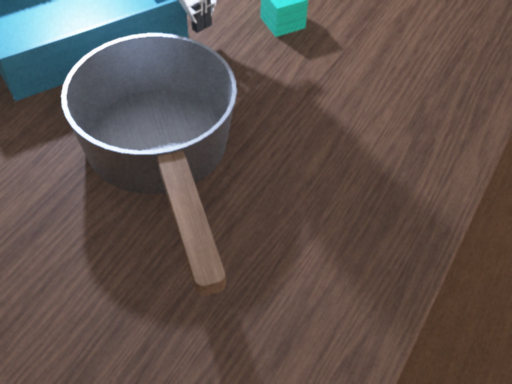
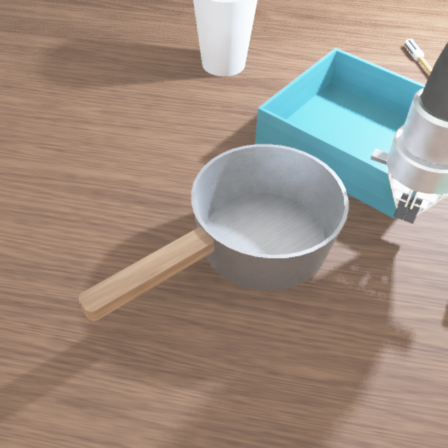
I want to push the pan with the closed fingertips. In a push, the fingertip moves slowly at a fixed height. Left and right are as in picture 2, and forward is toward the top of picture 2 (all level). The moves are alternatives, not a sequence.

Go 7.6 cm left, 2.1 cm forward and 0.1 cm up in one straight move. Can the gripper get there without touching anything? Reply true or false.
false

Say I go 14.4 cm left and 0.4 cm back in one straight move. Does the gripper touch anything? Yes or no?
Yes
